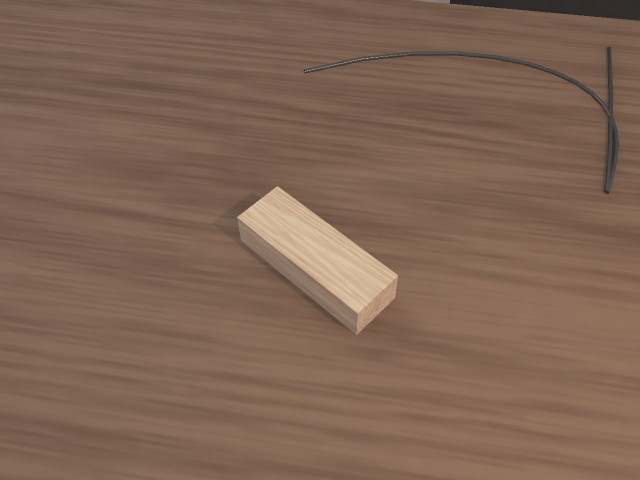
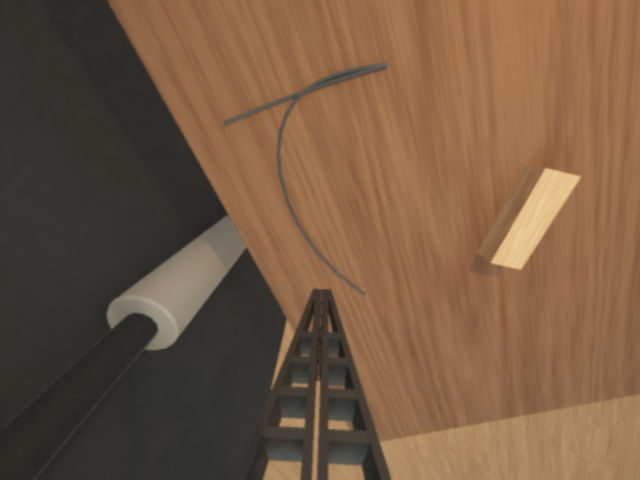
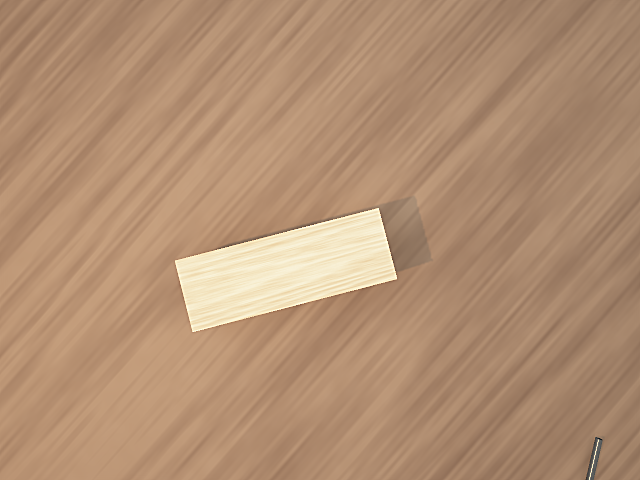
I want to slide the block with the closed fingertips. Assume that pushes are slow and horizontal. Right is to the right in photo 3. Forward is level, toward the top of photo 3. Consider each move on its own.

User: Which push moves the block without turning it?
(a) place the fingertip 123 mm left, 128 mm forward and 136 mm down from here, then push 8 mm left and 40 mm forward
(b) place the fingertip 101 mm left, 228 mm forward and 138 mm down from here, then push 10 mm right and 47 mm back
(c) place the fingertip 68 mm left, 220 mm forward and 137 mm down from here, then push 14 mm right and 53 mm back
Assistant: (b)

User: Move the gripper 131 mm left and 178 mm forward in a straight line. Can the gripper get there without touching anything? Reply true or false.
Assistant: true

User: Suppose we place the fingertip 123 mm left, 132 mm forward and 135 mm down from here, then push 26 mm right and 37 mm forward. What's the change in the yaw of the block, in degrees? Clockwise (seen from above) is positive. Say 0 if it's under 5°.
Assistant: 13

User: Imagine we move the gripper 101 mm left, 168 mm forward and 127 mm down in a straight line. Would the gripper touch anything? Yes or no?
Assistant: Yes

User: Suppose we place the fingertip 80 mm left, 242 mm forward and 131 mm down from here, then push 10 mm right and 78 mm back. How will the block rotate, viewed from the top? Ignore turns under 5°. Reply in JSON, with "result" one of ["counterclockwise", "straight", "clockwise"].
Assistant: {"result": "clockwise"}

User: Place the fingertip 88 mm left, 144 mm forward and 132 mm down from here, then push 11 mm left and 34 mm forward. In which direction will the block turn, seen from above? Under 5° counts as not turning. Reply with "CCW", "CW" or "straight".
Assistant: CW
